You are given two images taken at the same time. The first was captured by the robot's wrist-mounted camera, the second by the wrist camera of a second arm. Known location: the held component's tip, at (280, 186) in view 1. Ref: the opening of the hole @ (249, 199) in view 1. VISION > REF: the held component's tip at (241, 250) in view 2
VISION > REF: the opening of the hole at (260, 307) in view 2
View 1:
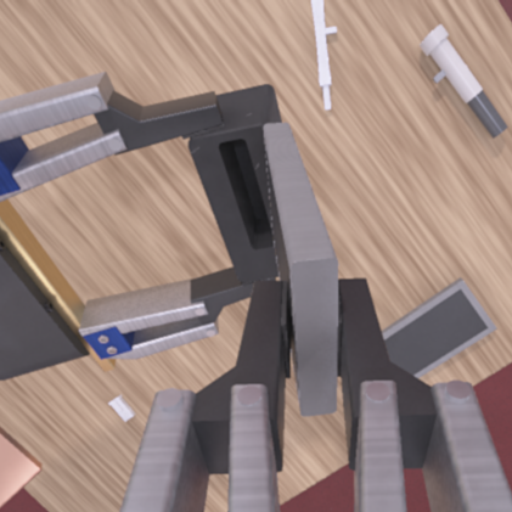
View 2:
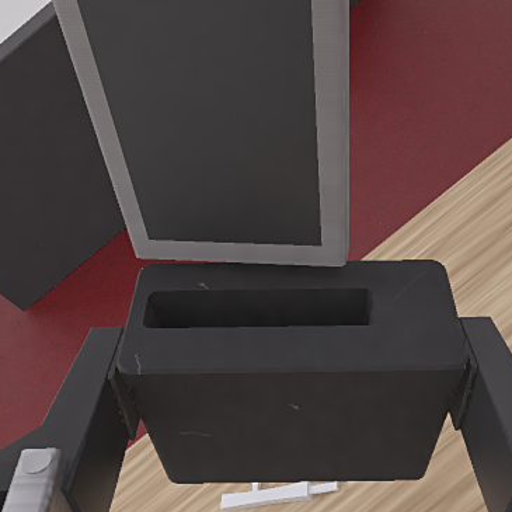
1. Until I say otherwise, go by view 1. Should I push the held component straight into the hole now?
No. Swing the held component's back end 5.9° to the left and 5.5° further from the camera, pivoting on its tip. Twist it 9.8° anticlockwise, as seen from its back end. Move the held component 12.2 mm to the left and 9.4 mm further from the camera. Then guide it straight in.
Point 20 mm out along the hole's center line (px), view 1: (245, 224)
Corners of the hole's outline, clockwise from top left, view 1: (216, 143), (245, 137), (276, 246), (252, 250)
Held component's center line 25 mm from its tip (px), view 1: (286, 213)
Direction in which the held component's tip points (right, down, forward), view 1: [-0.14, -0.62, 0.77]
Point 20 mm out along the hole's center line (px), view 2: (252, 231)
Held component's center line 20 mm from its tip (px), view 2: (227, 164)
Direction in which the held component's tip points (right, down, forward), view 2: [0.06, 0.70, 0.71]
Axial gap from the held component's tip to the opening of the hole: 3.4 mm
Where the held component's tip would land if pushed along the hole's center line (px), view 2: (243, 262)
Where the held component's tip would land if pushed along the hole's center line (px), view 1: (281, 182)
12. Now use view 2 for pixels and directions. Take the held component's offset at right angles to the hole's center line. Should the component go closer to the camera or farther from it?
Closer
